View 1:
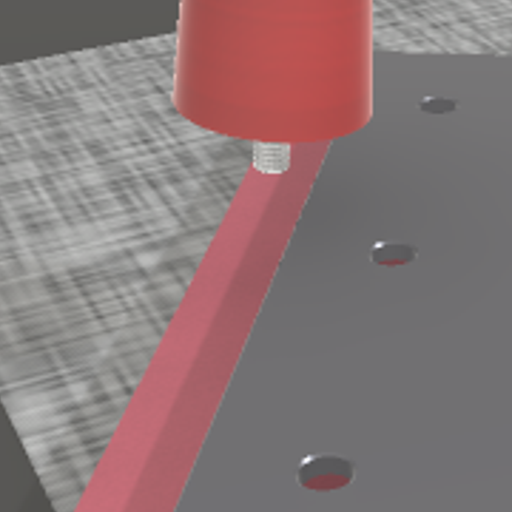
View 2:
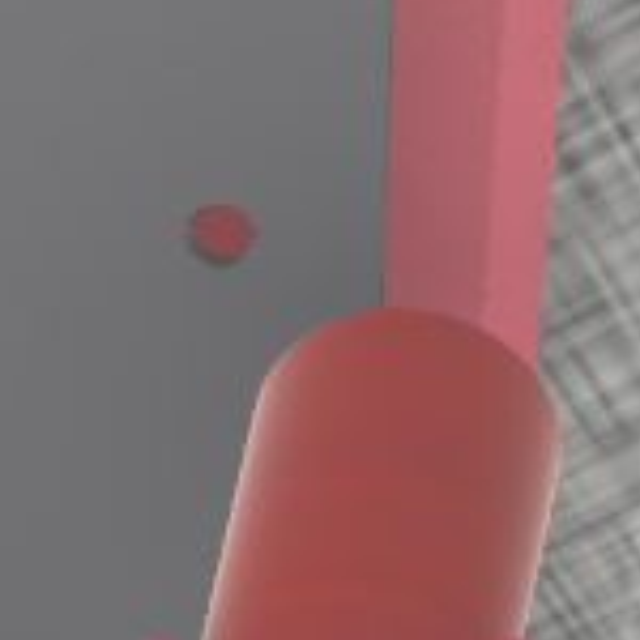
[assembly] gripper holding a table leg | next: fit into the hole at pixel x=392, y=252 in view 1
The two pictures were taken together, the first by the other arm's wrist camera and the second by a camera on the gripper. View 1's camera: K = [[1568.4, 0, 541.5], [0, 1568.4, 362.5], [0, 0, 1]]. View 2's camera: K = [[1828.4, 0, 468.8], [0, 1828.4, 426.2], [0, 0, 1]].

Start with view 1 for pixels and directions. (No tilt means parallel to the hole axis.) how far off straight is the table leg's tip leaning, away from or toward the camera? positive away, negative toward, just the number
-2°

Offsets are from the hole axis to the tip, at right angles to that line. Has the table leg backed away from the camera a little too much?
Yes

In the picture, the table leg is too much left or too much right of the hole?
Too much left

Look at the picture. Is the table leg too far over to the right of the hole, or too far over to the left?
left

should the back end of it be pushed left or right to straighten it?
left
